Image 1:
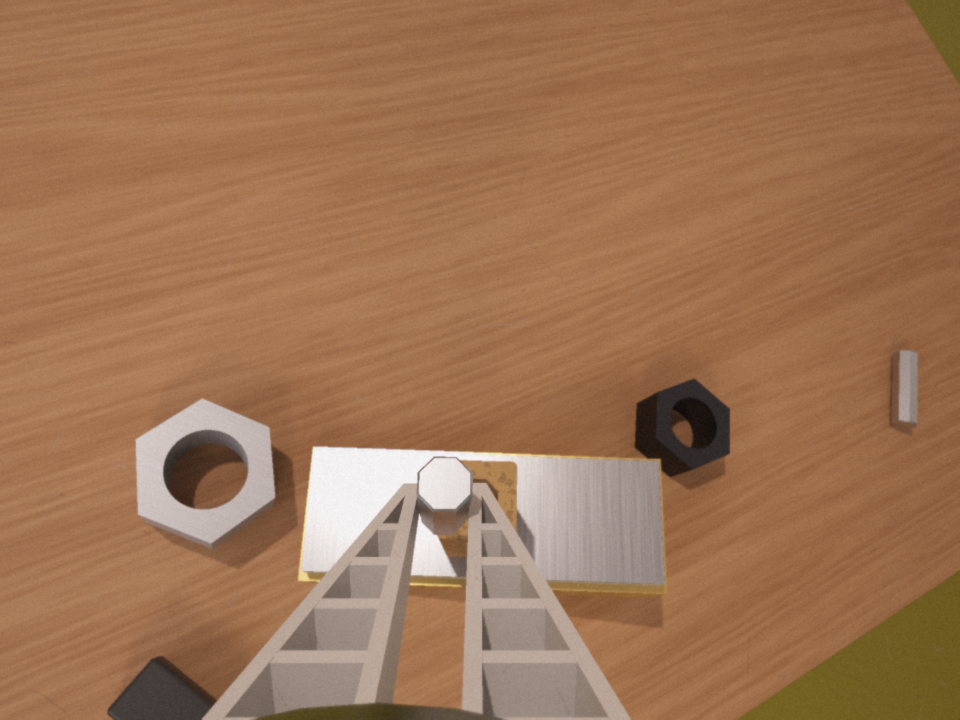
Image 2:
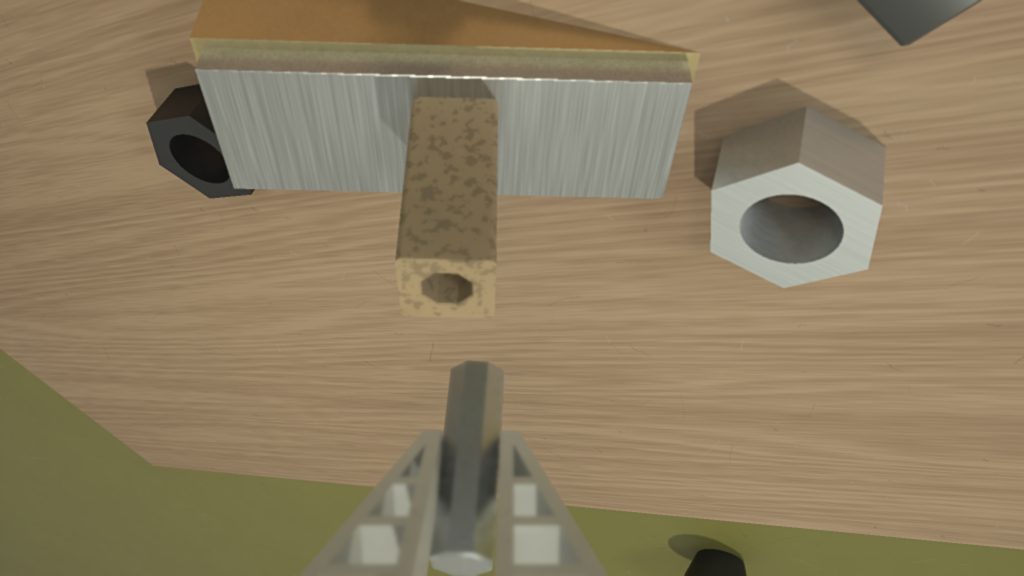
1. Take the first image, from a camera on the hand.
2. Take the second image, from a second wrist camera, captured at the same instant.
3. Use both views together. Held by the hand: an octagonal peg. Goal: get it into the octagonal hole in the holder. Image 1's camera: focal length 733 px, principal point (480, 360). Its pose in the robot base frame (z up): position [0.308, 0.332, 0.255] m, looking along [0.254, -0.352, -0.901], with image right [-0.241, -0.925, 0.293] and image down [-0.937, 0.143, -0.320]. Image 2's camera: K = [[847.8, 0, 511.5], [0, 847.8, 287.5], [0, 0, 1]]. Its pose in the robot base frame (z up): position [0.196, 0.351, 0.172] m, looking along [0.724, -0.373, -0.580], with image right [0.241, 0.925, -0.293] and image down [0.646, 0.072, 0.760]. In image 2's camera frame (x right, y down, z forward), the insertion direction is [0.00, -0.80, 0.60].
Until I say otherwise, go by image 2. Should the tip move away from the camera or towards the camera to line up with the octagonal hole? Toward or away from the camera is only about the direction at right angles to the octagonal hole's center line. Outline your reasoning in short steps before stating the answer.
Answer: Tip at (478, 373), octagonal hole at (446, 289)
Gap along the axis ≈ 25.0 mm
Pushed straight in, it lands at (481, 268)
Its miss has a component of 22.6 px towards the camera
Scale that way ≈ 2.9 px/mm
Offset = 22.6 / 2.9 = 7.8 mm
So: away
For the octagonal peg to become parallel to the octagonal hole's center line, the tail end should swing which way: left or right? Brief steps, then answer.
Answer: Tip at (478, 373)
30 mm back along its center line: (464, 528)
If it were straight, that would be at (473, 528)
The difference has a component of 9.5 px left
At about 6.01 px/mm, that's 9.5 / 6.01 = 1.6 mm
Its tail end leans asin(1.6 / 30) = 3° that way, so its tip points right
So: right
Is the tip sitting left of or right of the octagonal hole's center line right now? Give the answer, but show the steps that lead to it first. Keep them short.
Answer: Tip at (478, 373), octagonal hole at (446, 289)
Gap along the axis ≈ 25.0 mm
Pushed straight in, it lands at (481, 268)
Its miss has a component of 33.3 px right
Scale that way ≈ 4.8 px/mm
Offset = 33.3 / 4.8 = 6.9 mm
So: right
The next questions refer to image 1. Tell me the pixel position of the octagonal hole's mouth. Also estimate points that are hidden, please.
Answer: (477, 499)
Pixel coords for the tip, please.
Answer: (443, 513)
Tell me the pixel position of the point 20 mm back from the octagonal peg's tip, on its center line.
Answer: (444, 498)
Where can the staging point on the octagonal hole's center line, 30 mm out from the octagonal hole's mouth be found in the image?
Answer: (476, 476)
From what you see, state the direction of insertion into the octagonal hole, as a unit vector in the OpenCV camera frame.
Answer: [0.00, 0.34, 0.94]
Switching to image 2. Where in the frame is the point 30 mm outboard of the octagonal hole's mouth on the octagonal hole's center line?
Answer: (439, 415)
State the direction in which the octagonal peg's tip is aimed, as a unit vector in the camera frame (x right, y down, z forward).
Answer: [0.05, -0.80, 0.60]
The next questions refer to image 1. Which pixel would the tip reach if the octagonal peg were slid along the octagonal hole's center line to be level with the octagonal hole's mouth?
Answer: (448, 527)
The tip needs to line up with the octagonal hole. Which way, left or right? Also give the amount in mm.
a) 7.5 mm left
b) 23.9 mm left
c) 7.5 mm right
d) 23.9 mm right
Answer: c
